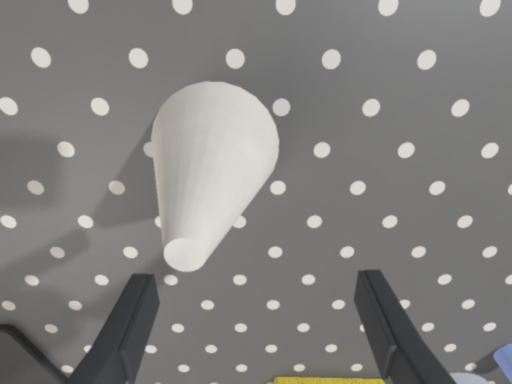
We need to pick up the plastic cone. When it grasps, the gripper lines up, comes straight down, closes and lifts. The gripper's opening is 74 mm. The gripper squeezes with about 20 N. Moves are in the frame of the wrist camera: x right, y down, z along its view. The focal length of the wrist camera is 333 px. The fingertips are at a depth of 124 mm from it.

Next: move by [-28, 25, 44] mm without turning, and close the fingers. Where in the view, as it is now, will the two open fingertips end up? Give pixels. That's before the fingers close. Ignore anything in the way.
[128, 311] and [274, 309]

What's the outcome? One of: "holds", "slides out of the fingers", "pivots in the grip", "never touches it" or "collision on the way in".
never touches it

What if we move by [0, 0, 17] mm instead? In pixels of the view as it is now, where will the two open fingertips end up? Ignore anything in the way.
[169, 276] and [343, 273]

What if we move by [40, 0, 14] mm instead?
[264, 278] and [441, 275]

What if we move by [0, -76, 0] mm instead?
[157, 85] and [355, 82]
